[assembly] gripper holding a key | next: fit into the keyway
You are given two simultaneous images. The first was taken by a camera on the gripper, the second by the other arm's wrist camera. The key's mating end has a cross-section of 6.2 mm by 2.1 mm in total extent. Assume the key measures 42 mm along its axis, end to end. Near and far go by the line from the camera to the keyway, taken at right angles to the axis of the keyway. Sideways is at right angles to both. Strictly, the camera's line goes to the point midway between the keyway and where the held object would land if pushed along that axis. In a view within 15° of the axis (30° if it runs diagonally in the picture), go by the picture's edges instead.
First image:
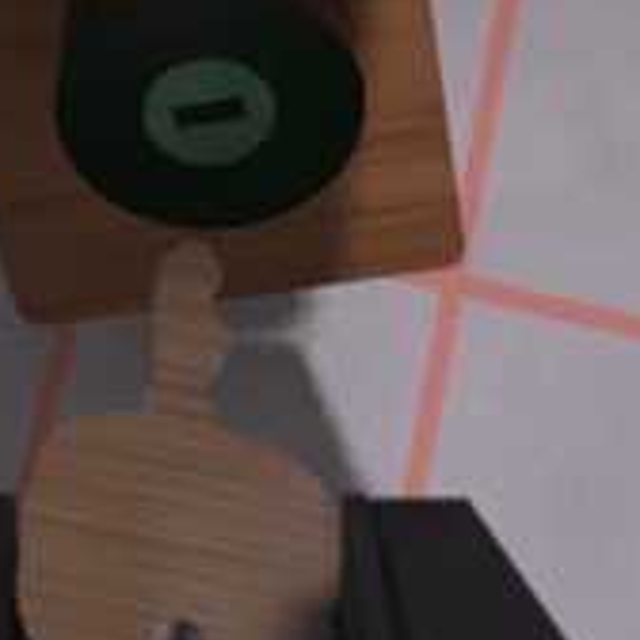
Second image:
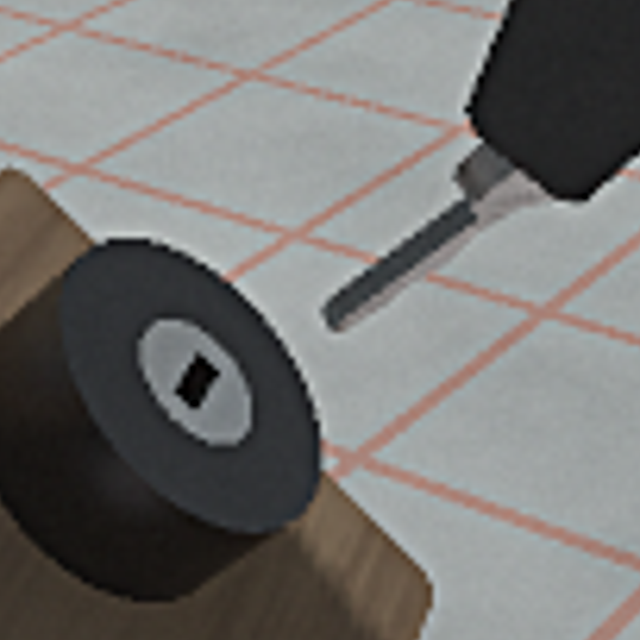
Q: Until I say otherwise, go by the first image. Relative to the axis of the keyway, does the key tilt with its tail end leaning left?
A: yes
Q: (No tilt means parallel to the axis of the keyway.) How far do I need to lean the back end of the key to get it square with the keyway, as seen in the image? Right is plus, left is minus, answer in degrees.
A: 3°
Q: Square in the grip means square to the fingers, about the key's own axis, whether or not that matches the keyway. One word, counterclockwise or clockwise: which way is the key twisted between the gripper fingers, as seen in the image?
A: clockwise
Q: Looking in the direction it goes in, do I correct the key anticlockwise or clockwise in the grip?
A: anticlockwise
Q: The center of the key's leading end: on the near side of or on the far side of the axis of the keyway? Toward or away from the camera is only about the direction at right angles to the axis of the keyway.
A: far side
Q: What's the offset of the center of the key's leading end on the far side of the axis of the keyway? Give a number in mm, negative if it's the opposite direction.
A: 2.9
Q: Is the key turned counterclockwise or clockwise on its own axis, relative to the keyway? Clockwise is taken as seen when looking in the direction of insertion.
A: clockwise
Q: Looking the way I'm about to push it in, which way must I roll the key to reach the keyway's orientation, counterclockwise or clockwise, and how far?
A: Counterclockwise, 25°.
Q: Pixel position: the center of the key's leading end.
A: (193, 251)
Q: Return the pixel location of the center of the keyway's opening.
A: (209, 112)
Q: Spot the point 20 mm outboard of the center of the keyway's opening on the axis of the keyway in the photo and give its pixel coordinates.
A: (215, 264)
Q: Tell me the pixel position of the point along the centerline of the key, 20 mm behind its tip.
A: (185, 441)
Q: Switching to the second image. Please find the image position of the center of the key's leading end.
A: (332, 321)
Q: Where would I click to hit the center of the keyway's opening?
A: (197, 381)
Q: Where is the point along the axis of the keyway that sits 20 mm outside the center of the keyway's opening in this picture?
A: (357, 254)
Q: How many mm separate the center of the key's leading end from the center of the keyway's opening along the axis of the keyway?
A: 15.3 mm
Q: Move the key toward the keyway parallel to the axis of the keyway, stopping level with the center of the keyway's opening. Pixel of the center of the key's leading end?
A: (210, 415)
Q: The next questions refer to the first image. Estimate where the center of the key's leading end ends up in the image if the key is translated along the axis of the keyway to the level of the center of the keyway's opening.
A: (191, 137)
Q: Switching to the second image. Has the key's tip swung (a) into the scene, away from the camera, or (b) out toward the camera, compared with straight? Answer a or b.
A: a
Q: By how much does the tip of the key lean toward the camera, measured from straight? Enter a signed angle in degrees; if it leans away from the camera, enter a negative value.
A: -3°
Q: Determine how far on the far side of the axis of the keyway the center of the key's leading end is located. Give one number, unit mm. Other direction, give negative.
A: -1.6
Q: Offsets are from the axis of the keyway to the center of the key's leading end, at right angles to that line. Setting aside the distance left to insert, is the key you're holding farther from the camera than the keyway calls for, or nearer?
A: Nearer
